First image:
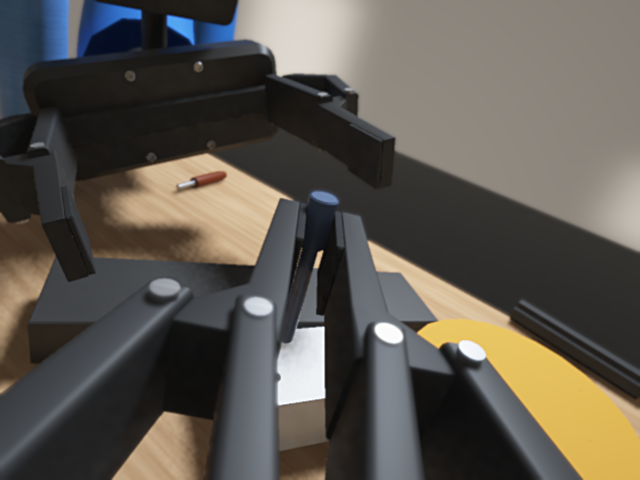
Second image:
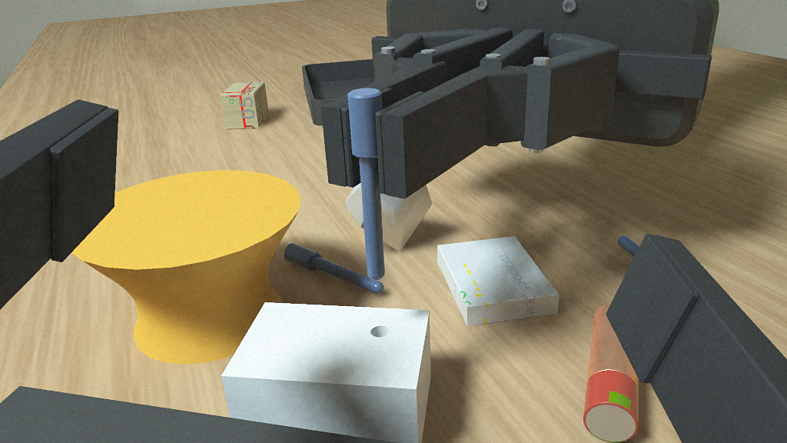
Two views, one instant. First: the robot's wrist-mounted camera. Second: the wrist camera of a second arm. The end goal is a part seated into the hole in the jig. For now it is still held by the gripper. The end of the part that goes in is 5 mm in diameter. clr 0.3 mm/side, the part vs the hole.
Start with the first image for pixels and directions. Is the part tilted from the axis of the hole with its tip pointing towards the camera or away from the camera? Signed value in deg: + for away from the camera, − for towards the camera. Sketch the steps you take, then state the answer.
Tip at (284, 341)
50 mm back along its center line: (321, 207)
If it were straight, that would be at (321, 207)
The difference has a component of 0.0 px away from the camera
At about 1.35 px/mm, that's 0.0 / 1.35 = 0.0 mm
Its top leans asin(0.0 / 50) = 0° that way
Answer: 0

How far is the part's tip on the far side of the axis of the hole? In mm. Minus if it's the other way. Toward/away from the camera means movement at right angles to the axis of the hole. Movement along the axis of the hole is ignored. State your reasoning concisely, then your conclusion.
The first image: tip at (284, 341), hole at (273, 376)
The second image: tip at (376, 279), hole at (379, 331)
Let g be the gap along the axis, d the offset away from the first image's camera, and s the offset to the right in the first image
s ≈ 0.6 mm
In the first image it looks 11.5 mm out along the axis: 0.7 g + 0.71 d = 11.5
In the second image it looks 14.5 mm out along the axis: 0.81 g - 0.45 d + 0.38 s = 14.5
Solving: g = 17.2 mm, d = -0.8 mm
Answer: -0.8

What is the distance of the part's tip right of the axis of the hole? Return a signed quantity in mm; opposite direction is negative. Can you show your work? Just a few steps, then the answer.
Tip at (284, 341), hole at (273, 376)
Gap along the axis ≈ 17.2 mm
Pushed straight in, it lands at (274, 378)
Its miss has a component of 1.7 px right
Scale that way ≈ 2.84 px/mm
Offset = 1.7 / 2.84 = 0.6 mm
Answer: 0.6

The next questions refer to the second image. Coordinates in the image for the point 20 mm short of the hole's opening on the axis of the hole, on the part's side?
(376, 272)

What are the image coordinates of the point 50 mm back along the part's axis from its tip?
(365, 104)

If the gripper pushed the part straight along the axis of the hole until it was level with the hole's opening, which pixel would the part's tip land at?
(379, 329)

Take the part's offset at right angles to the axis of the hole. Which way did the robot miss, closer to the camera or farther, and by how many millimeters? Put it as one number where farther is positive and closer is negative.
+1.0 mm
